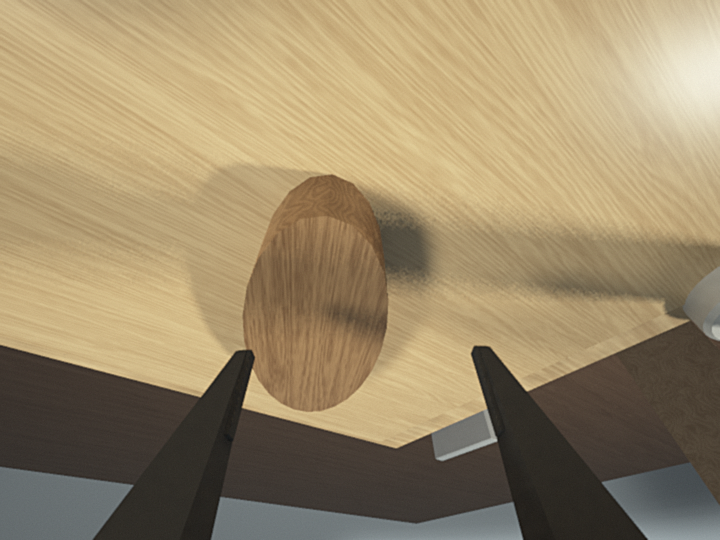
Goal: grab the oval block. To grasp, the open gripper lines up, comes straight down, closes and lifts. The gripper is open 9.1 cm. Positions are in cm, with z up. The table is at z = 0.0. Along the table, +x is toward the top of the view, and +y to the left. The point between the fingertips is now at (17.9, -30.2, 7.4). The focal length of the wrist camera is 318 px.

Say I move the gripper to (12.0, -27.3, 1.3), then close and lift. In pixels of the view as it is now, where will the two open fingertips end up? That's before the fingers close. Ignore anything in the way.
(252, 322) and (384, 319)

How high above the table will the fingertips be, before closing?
1.3 cm

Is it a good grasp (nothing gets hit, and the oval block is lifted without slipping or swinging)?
Yes
